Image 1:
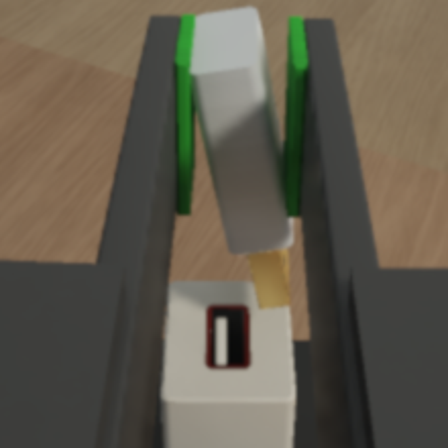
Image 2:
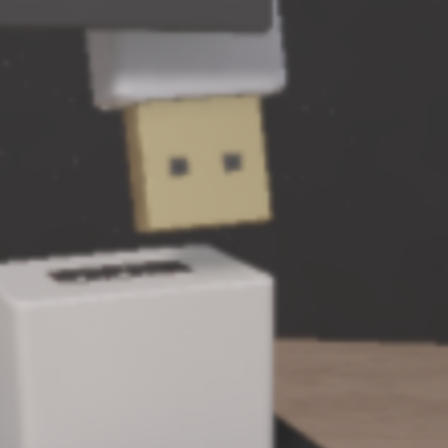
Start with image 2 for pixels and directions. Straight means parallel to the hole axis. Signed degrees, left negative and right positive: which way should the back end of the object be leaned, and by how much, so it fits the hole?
+4°

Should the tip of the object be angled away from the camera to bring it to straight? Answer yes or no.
yes

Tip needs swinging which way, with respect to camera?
Away from the camera.

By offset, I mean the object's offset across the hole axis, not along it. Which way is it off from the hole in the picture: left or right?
Right

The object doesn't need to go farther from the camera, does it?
Yes, it does.

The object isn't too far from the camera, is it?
No, it isn't.
